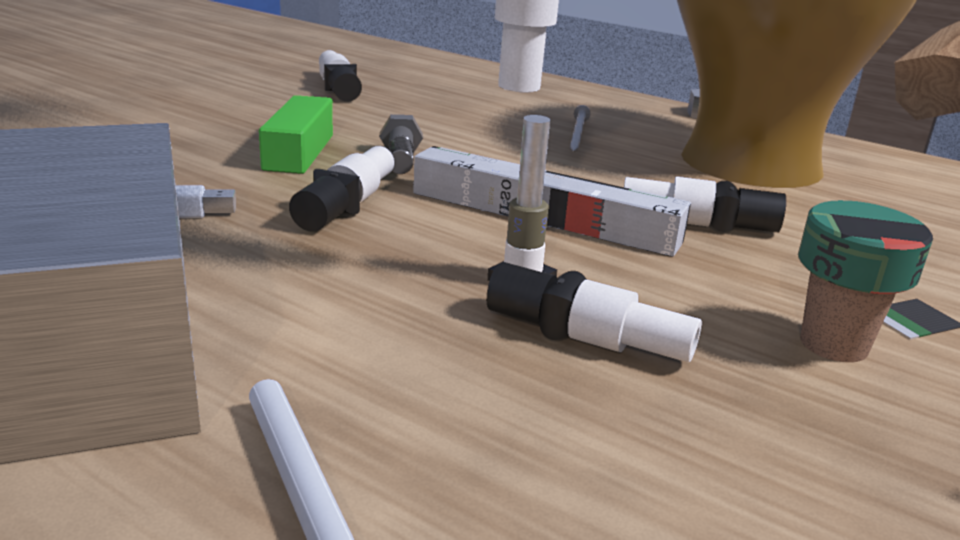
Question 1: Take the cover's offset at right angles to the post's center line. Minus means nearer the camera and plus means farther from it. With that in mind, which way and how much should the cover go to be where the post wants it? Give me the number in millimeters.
+2.3 mm
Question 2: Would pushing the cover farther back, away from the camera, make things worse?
No
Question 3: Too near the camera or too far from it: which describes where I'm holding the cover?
Too near the camera.
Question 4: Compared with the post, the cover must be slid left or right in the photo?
Right
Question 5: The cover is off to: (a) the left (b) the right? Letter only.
a
